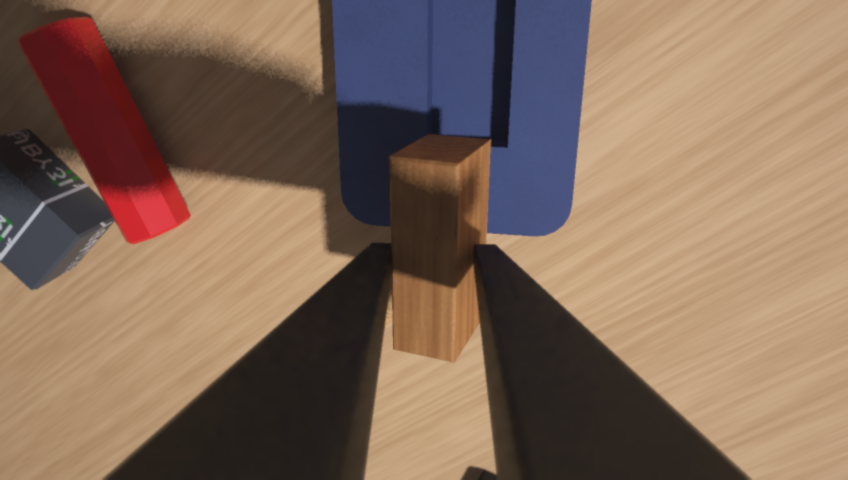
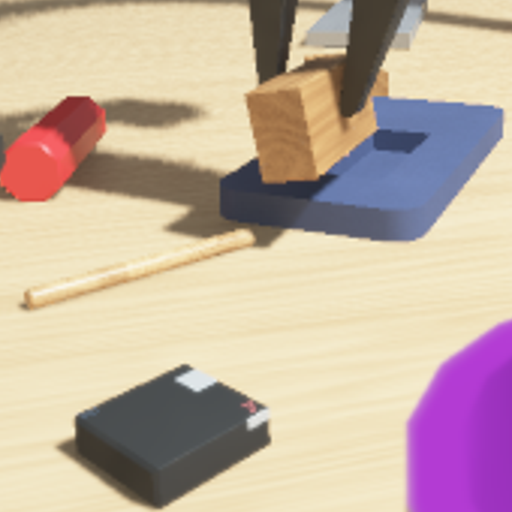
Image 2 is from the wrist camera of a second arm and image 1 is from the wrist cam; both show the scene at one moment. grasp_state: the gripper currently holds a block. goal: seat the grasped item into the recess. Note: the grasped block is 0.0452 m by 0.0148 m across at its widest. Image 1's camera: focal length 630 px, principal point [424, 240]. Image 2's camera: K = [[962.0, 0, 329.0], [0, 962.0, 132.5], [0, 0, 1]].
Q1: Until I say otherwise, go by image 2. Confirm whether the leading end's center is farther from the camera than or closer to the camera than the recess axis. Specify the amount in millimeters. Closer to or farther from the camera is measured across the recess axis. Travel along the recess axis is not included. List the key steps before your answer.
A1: Leading end at [324, 155], recess at [377, 151]
Gap along the axis ≈ 11.1 mm
Pushed straight in, it lands at [325, 195]
Its miss has a component of 43.1 px closer to the camera
Scale that way ≈ 1.07 px/mm
Offset = 43.1 / 1.07 = 40.3 mm
Final answer: 40.3 mm closer
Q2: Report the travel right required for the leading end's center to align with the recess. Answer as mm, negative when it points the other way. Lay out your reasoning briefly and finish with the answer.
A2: Leading end at [324, 155], recess at [377, 151]
Gap along the axis ≈ 11.1 mm
Pushed straight in, it lands at [325, 195]
Its miss has a component of 52.4 px left
Scale that way ≈ 3.48 px/mm
Offset = 52.4 / 3.48 = 15.1 mm
Final answer: 15.1
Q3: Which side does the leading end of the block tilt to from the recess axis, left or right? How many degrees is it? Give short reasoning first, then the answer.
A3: Leading end at [324, 155]
20 mm back along its center line: [309, 82]
If it were straight, that would be at [323, 81]
The difference has a component of 14.3 px left
At about 3.85 px/mm, that's 14.3 / 3.85 = 3.7 mm
Its rear end leans asin(3.7 / 20) = 11° that way, so its leading end points right
Final answer: 11° right
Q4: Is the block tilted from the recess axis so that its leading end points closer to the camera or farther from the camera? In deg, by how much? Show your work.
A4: If it were straight, the block would be seen about 73° from end-on
It's seen about 77° from end-on
Its rear end leans 77 - 73 = 4° farther from the camera, so its leading end points closer to the camera
Final answer: 4° closer
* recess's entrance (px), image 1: [470, 39]
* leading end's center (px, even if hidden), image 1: [457, 228]
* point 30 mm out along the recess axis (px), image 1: [452, 50]
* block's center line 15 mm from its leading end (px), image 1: [436, 251]
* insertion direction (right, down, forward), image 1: [0.18, -0.36, 0.92]
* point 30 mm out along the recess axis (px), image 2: [378, 55]
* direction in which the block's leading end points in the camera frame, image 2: [0.19, 0.96, 0.20]
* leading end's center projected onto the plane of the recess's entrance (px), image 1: [463, 213]
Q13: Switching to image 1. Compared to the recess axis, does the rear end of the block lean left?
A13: yes
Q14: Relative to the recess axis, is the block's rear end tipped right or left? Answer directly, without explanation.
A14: left
